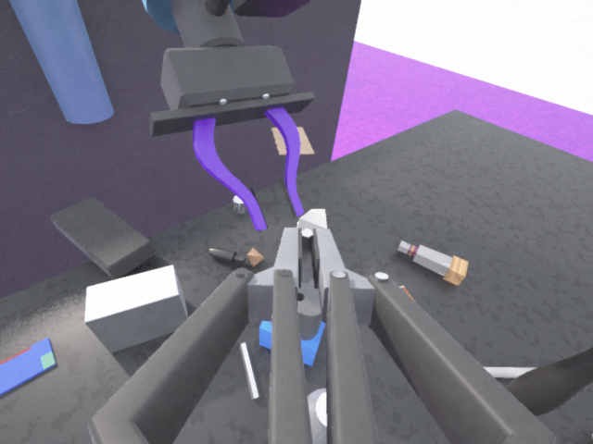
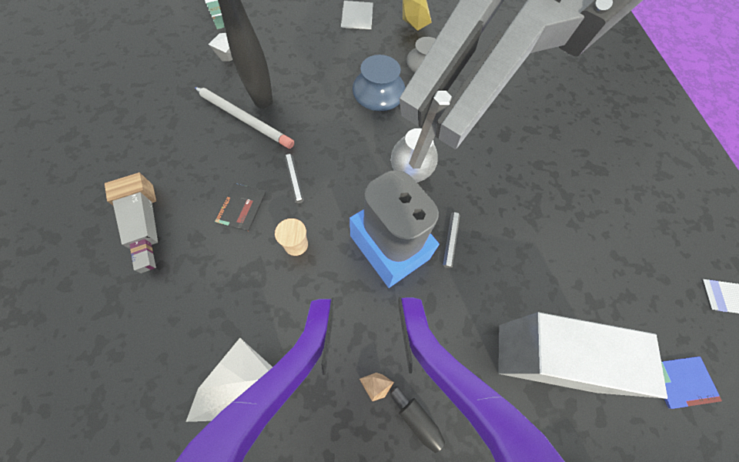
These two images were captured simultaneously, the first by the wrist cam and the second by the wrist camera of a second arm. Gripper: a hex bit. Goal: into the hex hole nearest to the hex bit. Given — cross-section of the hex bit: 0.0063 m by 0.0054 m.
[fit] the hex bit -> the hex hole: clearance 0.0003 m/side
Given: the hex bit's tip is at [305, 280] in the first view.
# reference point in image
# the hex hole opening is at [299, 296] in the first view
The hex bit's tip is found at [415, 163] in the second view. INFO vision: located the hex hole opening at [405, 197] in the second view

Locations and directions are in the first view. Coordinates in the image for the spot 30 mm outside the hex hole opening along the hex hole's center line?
[304, 269]
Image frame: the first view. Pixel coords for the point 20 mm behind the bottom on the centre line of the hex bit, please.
[306, 258]
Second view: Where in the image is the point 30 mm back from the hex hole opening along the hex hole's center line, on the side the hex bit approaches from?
[415, 162]
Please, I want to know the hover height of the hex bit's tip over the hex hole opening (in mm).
24.0
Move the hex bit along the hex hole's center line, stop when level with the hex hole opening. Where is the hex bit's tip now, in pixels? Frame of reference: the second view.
[407, 192]
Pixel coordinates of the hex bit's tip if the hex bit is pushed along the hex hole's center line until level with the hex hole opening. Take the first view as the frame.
[301, 301]
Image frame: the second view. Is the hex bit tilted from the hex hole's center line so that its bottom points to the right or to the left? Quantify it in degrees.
4° left
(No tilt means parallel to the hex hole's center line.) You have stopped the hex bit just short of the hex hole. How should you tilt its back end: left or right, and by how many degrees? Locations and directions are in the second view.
Left, 4°
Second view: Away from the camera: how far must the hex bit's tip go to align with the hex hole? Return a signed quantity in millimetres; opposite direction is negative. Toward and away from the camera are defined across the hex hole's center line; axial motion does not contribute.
-3.6
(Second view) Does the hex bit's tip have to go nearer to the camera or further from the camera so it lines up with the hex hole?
Nearer
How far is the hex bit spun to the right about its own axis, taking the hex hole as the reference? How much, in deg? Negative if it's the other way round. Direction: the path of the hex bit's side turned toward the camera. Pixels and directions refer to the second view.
1
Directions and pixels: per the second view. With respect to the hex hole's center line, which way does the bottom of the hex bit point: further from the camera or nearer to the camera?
Further
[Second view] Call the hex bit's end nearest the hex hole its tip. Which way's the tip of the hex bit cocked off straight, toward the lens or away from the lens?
Away
